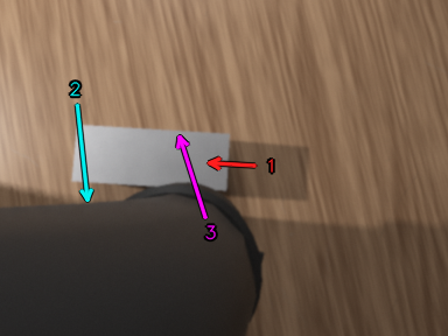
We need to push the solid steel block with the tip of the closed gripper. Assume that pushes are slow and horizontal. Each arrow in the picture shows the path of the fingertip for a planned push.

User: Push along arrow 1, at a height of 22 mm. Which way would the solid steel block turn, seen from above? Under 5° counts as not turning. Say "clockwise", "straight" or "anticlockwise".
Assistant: straight
